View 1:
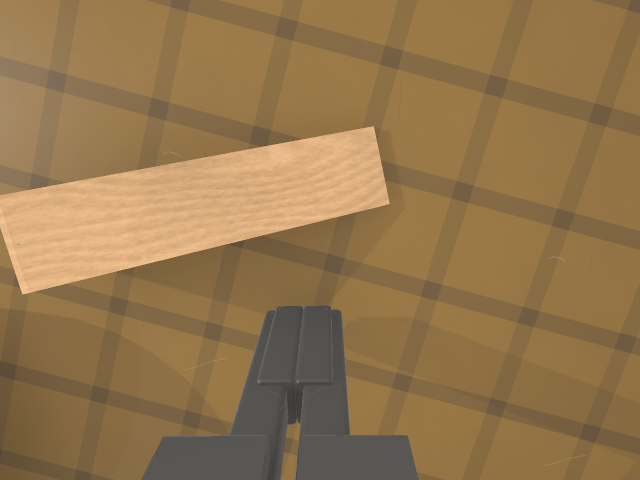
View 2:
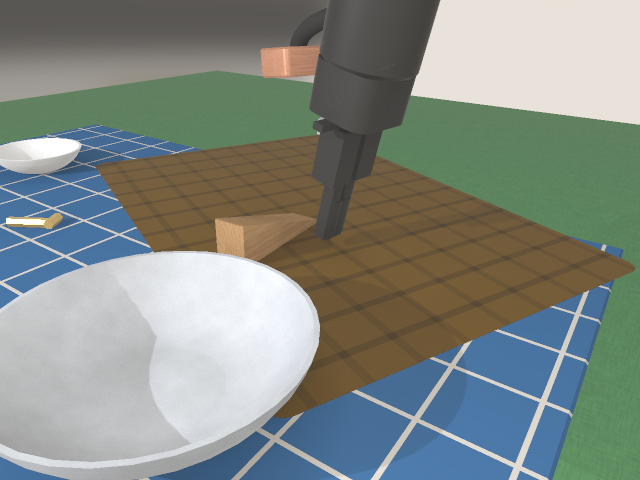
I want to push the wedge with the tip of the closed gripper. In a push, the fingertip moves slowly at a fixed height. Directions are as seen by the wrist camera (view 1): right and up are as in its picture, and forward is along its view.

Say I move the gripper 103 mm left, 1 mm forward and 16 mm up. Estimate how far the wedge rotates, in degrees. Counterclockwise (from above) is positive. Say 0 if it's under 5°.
0
